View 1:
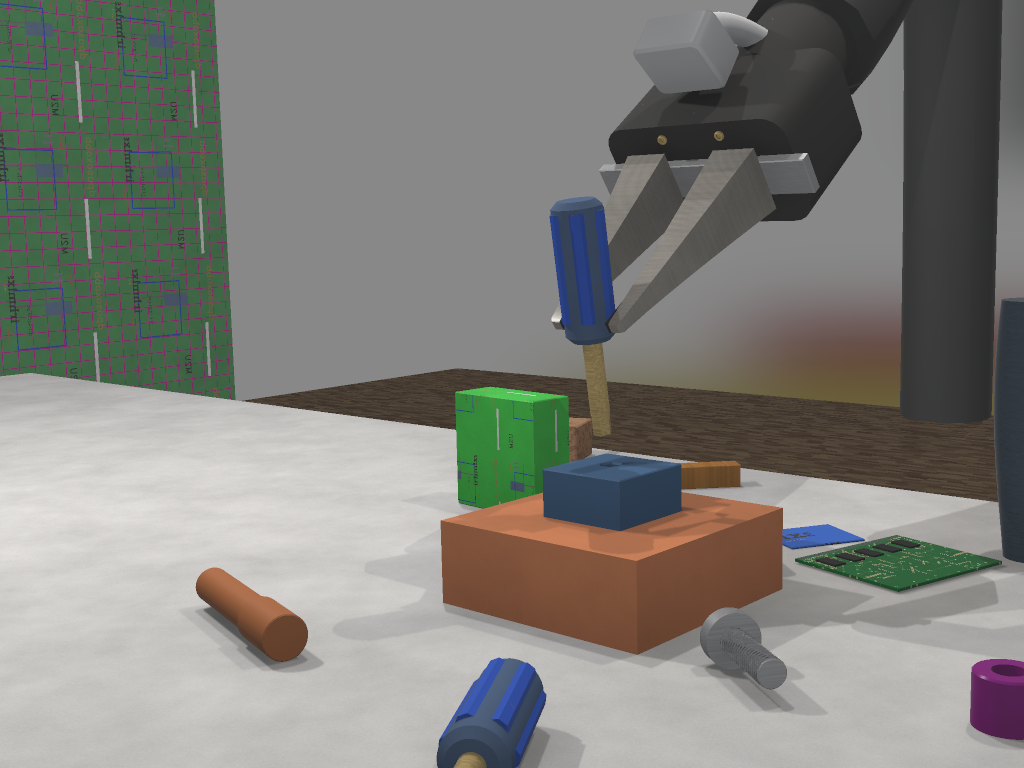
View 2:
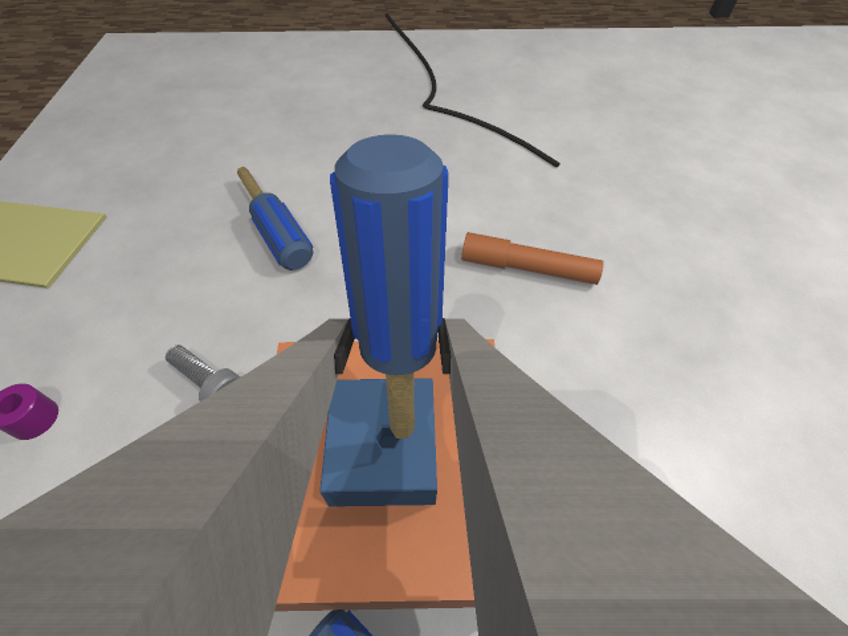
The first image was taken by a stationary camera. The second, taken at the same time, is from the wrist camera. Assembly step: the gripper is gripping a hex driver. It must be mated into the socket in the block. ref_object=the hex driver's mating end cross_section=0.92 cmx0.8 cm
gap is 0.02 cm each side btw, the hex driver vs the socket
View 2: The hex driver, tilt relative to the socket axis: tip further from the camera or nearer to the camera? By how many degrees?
Nearer, 9°
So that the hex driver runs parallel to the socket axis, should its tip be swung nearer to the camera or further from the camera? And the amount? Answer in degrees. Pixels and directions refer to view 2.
Further, 9°
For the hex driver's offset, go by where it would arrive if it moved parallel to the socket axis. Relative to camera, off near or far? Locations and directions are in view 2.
Near
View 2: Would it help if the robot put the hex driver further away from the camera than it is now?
Yes
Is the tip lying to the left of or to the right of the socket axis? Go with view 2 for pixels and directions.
Right
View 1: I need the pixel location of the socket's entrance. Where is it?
(610, 464)
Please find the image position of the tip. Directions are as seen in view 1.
(602, 434)
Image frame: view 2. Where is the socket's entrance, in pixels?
(387, 436)
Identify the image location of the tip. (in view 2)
(402, 429)
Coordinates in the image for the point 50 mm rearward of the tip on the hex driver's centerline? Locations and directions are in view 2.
(398, 341)
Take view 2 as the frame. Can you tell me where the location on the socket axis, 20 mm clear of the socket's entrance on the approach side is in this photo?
(384, 416)
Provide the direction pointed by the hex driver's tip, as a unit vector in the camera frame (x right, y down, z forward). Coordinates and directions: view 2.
[0.01, 0.72, 0.70]
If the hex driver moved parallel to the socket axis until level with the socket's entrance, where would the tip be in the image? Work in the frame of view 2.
(403, 442)
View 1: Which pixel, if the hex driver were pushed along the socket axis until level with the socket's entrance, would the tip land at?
(603, 462)
